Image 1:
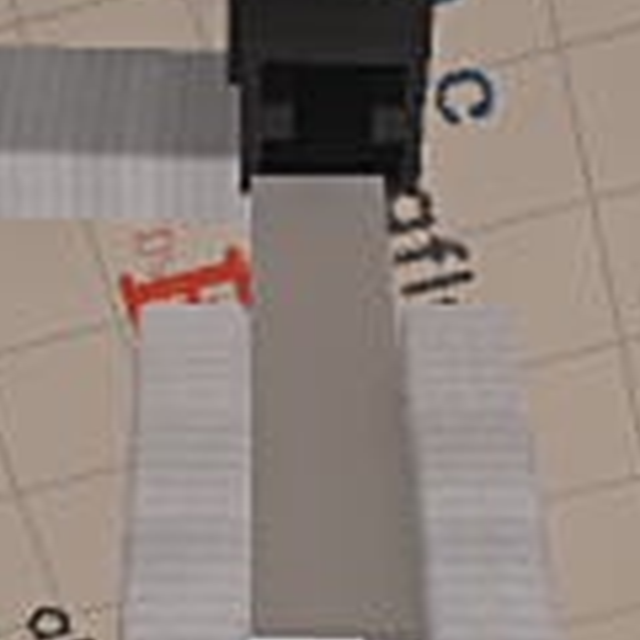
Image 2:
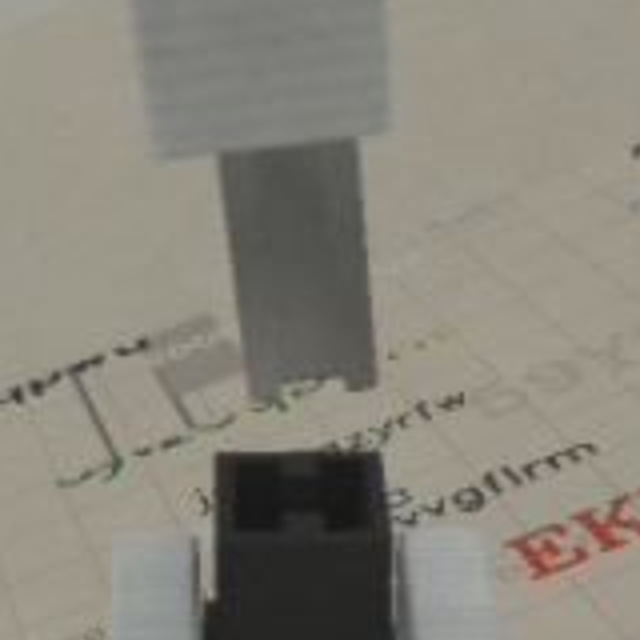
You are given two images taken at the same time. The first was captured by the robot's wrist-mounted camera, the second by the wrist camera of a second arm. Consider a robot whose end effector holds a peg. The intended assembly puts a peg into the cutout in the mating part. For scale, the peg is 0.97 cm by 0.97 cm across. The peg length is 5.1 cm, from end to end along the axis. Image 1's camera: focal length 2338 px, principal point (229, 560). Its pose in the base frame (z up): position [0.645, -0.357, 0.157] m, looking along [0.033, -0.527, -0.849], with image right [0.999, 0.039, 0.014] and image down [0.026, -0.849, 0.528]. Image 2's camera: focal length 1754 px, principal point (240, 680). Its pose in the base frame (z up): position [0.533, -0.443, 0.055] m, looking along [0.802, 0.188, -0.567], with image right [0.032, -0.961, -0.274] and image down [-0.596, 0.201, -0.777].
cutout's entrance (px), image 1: (332, 124)
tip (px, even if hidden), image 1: (314, 228)
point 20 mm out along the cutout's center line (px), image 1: (334, 293)
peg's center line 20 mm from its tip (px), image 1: (321, 389)
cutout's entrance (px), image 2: (301, 492)
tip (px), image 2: (311, 370)
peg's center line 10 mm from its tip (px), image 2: (298, 248)
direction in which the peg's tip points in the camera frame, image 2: [0.12, 0.79, 0.60]
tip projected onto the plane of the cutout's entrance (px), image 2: (309, 501)
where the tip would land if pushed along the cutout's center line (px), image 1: (314, 131)
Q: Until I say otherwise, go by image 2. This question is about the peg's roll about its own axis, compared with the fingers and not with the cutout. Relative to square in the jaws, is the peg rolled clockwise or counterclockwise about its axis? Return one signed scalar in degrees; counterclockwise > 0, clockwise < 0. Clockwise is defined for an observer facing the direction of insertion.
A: 0
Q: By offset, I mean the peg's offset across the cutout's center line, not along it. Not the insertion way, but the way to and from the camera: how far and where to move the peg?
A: 1.4 mm farther from the camera
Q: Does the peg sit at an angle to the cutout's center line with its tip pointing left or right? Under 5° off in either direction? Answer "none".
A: right
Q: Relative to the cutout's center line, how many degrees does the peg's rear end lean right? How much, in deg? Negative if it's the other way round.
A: -6
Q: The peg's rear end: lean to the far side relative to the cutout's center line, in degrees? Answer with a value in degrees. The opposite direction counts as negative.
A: +1
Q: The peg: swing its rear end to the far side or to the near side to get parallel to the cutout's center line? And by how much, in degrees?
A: 1° to the near side
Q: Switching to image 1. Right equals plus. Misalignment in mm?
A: -1.4 mm
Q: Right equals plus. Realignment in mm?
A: 1.4 mm
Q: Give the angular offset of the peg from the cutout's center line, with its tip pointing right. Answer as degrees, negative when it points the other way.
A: -1
